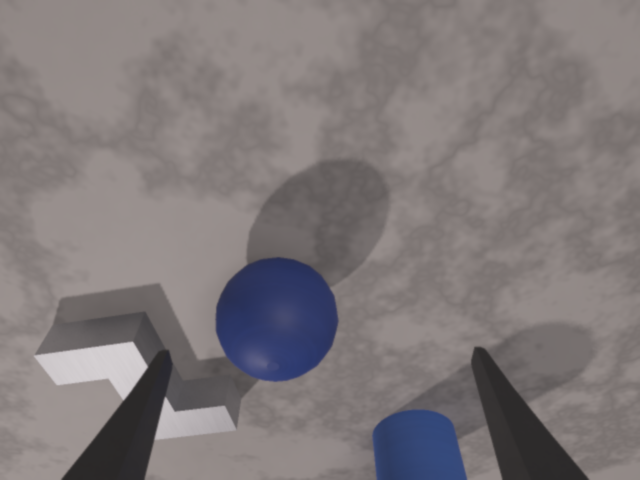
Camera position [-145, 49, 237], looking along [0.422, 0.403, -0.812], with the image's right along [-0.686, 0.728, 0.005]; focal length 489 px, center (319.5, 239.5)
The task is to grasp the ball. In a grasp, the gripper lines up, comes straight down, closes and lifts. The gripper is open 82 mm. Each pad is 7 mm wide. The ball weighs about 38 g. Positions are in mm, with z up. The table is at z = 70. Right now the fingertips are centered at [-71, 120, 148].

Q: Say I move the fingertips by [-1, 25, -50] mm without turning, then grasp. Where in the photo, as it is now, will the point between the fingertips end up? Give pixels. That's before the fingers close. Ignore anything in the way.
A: [371, 282]

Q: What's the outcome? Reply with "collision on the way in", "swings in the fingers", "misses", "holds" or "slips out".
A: collision on the way in
